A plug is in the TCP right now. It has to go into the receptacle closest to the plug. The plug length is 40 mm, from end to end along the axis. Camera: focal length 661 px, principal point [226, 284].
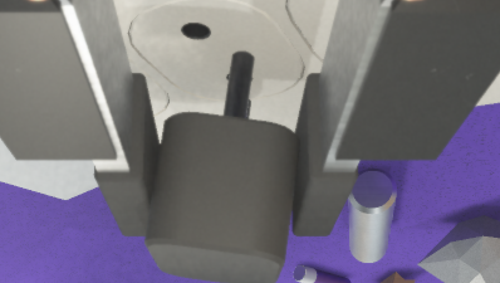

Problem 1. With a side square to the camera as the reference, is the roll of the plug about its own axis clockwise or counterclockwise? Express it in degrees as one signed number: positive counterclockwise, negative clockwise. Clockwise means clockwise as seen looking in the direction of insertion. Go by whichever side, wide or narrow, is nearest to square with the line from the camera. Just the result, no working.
+3

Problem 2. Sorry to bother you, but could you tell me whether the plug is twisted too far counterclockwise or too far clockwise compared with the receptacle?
Clockwise

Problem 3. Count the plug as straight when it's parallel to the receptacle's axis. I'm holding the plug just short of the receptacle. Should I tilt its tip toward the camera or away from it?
Away from the camera.

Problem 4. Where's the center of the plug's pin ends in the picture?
[242, 78]

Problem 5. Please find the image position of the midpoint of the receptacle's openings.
[219, 56]

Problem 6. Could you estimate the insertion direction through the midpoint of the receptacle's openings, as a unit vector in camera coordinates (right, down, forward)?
[0.07, -0.98, 0.20]

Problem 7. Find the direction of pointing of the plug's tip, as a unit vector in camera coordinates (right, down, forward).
[0.14, -0.98, 0.16]

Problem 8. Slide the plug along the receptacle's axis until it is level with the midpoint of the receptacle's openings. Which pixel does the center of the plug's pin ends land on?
[244, 57]

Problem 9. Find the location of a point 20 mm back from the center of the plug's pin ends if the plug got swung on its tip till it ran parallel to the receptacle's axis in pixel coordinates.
[236, 171]
